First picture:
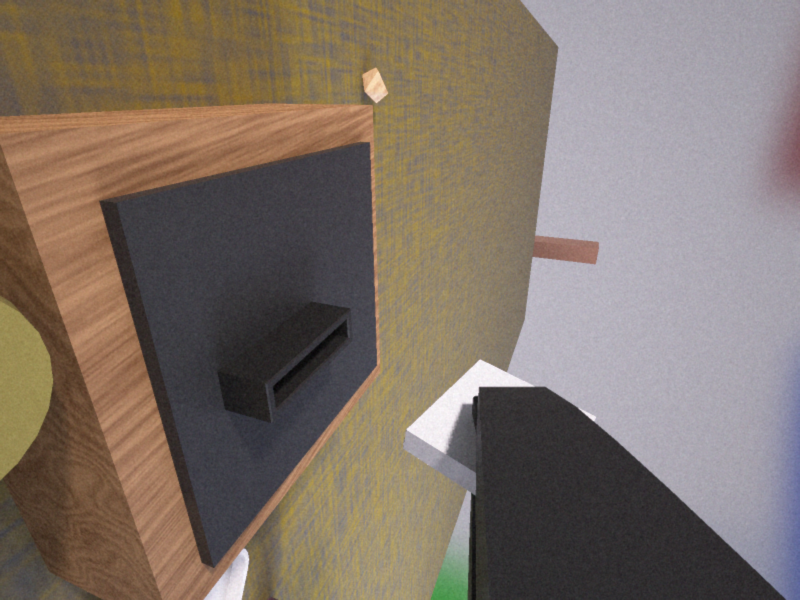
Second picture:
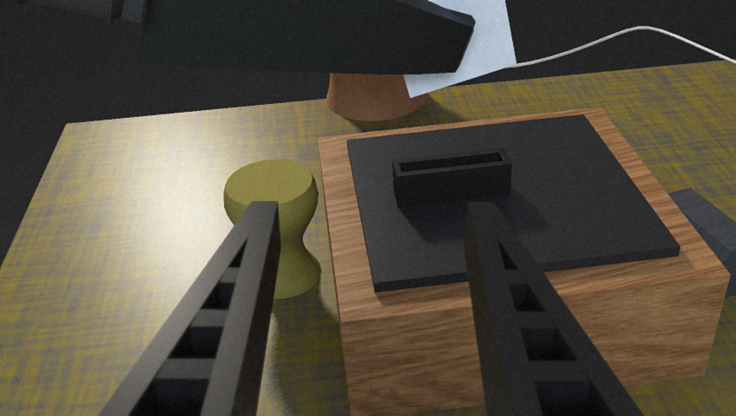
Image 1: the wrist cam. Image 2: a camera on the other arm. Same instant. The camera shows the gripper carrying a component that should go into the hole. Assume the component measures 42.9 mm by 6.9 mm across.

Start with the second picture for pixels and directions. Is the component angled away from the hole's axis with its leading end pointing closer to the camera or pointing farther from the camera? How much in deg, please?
Farther, 12 deg
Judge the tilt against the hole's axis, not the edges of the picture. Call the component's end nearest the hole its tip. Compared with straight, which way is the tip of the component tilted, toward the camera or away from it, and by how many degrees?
Away from the camera, 12°
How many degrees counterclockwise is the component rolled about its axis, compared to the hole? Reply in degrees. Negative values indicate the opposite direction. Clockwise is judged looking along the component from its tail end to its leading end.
0
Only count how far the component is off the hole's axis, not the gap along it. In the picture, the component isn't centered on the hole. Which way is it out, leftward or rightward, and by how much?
Rightward, 3.8 mm
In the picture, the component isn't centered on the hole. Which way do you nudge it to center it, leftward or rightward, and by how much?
Leftward, 3.8 mm
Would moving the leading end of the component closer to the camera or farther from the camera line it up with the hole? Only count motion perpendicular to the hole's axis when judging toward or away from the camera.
Farther
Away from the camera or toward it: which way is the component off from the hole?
toward
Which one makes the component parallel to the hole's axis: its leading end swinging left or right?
Left
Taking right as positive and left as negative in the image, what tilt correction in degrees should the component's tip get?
-12°
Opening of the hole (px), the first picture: (316, 358)
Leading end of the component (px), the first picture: (445, 399)
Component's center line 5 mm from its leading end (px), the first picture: (459, 407)
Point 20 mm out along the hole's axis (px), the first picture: (373, 371)
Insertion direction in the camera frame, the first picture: [-0.93, -0.15, 0.33]
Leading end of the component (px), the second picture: (461, 76)
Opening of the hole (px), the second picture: (451, 161)
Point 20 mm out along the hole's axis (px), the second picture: (451, 120)
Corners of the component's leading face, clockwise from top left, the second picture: (407, 88), (511, 54), (516, 64), (410, 98)
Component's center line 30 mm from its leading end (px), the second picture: (445, 12)
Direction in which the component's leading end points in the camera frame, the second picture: [0.27, 0.68, 0.68]
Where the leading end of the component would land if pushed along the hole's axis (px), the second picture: (460, 167)
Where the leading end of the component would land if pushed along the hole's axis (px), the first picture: (322, 370)
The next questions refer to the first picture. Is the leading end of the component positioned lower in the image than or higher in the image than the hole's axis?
Lower
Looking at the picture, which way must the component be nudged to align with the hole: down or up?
Up
